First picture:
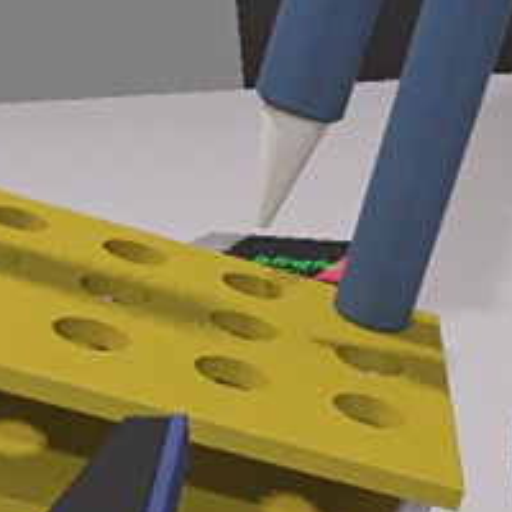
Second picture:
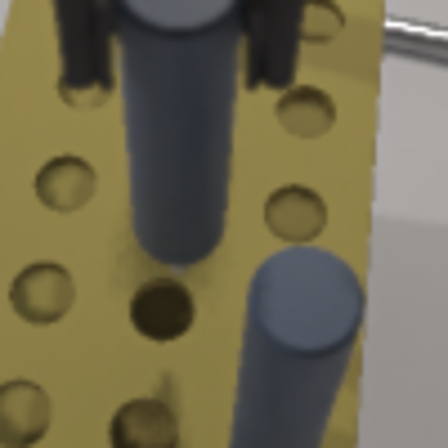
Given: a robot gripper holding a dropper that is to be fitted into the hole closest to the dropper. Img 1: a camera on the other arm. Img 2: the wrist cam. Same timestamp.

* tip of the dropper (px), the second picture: [179, 268]
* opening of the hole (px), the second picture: [162, 309]
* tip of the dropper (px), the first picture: [261, 226]
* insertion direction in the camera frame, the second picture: [0.00, 0.56, 0.83]
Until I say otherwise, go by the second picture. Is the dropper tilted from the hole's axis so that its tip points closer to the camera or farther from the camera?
farther
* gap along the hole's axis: 17.0 mm
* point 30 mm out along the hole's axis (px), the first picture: [289, 160]
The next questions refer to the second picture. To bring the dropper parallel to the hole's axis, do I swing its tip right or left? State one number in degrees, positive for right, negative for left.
-0.1
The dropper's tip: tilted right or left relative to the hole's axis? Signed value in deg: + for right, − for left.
0.1
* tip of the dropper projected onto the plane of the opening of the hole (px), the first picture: [236, 317]
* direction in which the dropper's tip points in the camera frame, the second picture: [0.00, 0.52, 0.85]
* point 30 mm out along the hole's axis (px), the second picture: [160, 245]
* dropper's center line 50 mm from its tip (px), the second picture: [179, 147]
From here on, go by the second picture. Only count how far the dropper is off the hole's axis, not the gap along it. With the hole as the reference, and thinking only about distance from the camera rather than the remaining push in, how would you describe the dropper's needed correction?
Closer to the camera
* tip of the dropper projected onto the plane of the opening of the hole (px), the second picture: [179, 303]
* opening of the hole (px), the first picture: [244, 325]
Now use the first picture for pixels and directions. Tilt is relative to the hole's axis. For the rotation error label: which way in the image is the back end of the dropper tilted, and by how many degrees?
Right, 2.0°
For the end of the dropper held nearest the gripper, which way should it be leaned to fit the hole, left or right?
left
